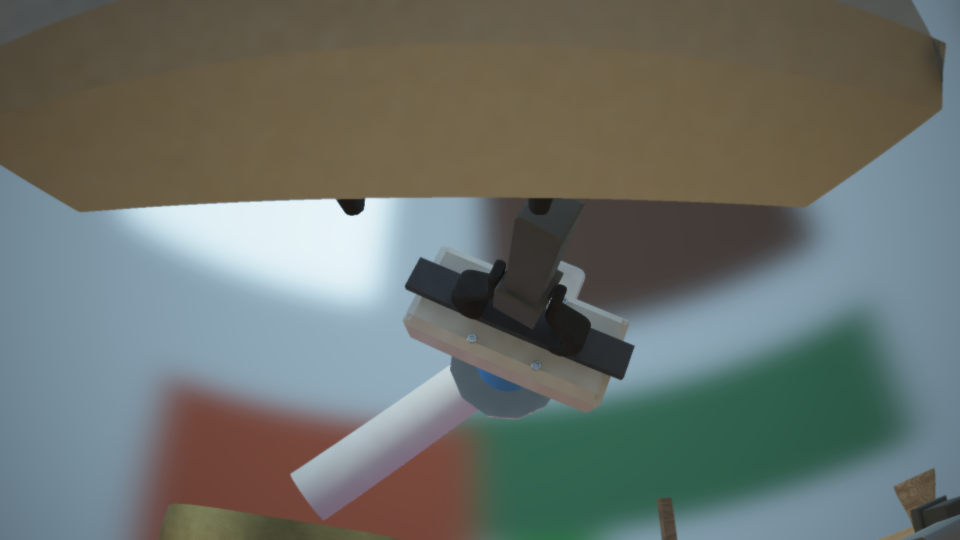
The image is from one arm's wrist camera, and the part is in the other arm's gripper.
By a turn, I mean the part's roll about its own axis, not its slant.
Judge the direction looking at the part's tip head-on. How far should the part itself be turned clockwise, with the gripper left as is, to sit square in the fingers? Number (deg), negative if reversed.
-7.1
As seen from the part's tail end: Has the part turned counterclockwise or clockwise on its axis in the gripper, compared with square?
Counterclockwise
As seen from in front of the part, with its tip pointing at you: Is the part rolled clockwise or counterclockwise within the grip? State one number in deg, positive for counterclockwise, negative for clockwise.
-7.1
